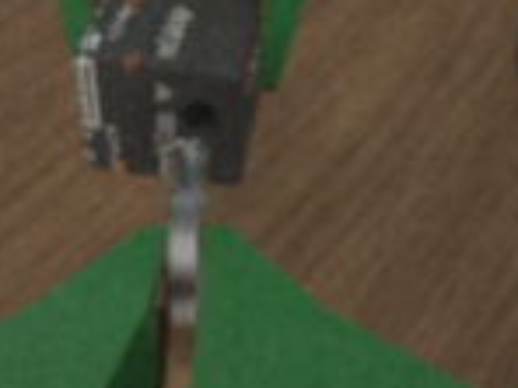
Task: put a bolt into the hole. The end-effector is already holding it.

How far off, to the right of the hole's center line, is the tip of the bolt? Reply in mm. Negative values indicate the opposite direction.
-1

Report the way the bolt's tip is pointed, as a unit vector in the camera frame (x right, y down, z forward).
[-0.02, -0.84, 0.54]

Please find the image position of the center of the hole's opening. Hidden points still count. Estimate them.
(200, 118)

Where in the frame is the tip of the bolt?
(187, 149)

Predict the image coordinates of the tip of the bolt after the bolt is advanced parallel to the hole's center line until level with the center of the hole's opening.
(199, 110)

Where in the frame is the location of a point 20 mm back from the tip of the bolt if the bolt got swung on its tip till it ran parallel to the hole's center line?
(160, 245)

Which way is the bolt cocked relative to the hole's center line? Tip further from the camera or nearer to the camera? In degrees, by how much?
9° nearer

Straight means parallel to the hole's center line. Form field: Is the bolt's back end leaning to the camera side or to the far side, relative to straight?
The back end leans 9° to the far side.

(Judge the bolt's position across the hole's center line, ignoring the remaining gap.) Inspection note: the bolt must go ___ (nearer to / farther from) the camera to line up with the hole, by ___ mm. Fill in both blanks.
Farther from, 2 mm

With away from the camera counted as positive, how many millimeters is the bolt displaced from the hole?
-2 mm

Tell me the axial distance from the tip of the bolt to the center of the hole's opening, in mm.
10

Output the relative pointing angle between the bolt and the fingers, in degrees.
44

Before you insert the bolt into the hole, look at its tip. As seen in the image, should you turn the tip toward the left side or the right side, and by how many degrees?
The right side, 13 degrees

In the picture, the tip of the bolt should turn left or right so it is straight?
right

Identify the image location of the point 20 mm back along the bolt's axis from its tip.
(187, 262)

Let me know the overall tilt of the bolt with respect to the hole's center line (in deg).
16
